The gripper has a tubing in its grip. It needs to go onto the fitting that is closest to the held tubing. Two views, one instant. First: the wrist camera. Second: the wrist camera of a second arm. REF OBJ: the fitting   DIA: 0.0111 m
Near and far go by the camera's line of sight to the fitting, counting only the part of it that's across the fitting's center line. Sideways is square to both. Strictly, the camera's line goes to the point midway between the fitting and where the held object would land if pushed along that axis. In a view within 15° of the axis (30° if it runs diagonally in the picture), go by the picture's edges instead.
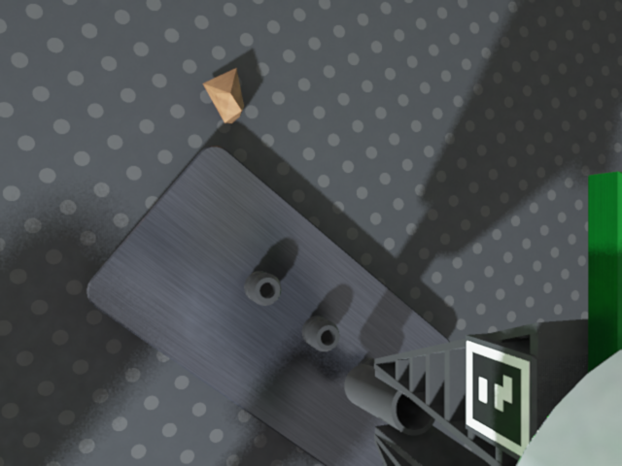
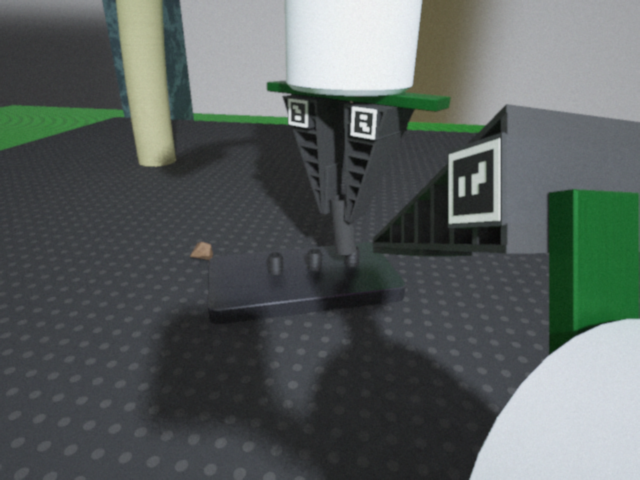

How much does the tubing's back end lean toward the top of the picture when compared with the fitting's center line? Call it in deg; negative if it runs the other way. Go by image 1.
4
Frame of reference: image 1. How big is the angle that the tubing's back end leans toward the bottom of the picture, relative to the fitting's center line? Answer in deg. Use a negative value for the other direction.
-4
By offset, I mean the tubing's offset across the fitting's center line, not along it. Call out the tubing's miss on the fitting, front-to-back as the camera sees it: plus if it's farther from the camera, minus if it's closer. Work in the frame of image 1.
-7.1 mm
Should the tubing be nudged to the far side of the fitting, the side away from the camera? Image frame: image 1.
Yes
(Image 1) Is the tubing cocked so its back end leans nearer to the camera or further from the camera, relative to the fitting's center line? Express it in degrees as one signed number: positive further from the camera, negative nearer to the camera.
-7
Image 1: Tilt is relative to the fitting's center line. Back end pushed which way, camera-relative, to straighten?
Away from the camera.
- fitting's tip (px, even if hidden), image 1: (383, 381)
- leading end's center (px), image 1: (363, 385)
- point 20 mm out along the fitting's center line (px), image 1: (411, 398)
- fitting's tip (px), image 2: (352, 247)
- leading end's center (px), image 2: (345, 250)
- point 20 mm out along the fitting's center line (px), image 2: (354, 222)
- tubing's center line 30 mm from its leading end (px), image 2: (341, 210)
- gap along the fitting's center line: 1.1 mm
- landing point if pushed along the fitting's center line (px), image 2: (345, 252)
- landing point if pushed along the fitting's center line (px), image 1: (361, 384)
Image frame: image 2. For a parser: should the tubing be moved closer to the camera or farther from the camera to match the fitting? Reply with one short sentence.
It should be moved farther from the camera.
